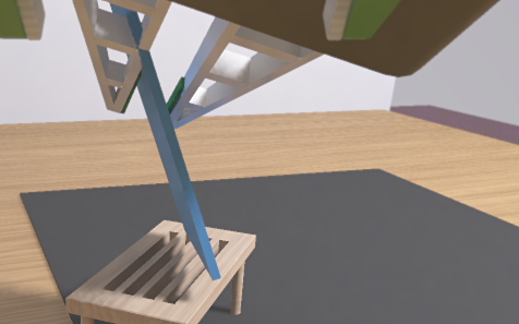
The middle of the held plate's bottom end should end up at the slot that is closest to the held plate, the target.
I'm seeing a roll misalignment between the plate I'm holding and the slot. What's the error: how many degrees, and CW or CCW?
30.0° CCW
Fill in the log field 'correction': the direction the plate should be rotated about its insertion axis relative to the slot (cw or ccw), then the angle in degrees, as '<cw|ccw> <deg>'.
cw 30.0
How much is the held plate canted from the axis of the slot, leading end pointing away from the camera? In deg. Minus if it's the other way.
-1.3
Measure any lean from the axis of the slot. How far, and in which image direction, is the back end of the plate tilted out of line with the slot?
19.7° to the left
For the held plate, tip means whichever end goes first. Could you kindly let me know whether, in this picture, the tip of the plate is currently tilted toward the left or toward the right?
The tip is tilted toward the right.
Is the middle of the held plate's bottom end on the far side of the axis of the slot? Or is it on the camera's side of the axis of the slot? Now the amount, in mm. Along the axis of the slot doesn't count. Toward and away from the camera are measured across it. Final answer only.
Far side, 0.2 mm
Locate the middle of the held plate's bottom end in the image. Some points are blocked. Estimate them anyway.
[200, 251]
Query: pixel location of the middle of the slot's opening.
[199, 268]
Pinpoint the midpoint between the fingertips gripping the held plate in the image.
[142, 113]
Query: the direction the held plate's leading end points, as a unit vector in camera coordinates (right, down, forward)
[0.30, 0.87, 0.39]
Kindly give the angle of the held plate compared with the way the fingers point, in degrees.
61.7°
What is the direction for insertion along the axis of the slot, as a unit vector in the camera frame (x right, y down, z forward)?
[-0.04, 0.89, 0.45]
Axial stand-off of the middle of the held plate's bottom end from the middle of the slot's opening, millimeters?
7.1 mm
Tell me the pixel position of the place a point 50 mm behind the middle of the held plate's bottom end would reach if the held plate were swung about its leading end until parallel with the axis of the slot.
[207, 124]
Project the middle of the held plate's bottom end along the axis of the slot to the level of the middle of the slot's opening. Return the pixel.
[199, 267]
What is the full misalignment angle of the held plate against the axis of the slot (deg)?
19.8°
